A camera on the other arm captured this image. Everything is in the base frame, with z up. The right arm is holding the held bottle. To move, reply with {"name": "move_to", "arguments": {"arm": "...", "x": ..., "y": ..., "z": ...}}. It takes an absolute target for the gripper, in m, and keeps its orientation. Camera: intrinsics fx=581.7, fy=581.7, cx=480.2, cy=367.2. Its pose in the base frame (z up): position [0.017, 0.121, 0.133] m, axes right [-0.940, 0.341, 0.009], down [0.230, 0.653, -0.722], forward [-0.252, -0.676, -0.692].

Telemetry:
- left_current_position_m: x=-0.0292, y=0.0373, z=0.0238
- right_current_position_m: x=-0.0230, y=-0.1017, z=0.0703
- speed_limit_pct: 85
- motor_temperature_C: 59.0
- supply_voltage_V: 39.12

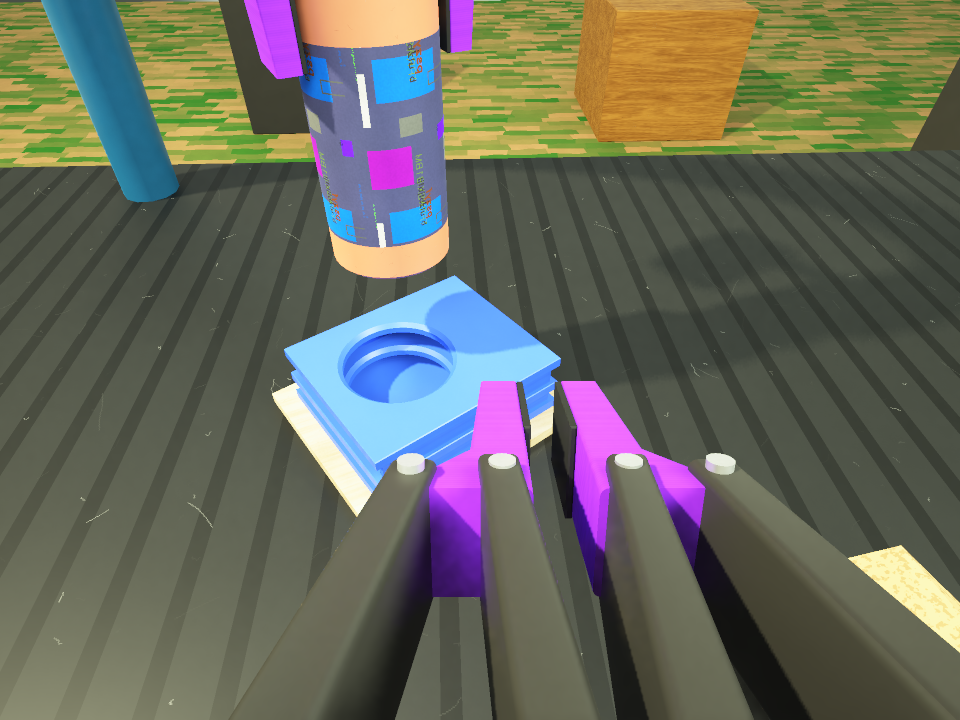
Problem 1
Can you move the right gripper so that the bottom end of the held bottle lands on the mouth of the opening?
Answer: {"name": "move_to", "arguments": {"arm": "right", "x": -0.0162, "y": -0.0827, "z": 0.0227}}
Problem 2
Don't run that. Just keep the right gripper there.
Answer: {"name": "move_to", "arguments": {"arm": "right", "x": -0.0230, "y": -0.1017, "z": 0.0703}}
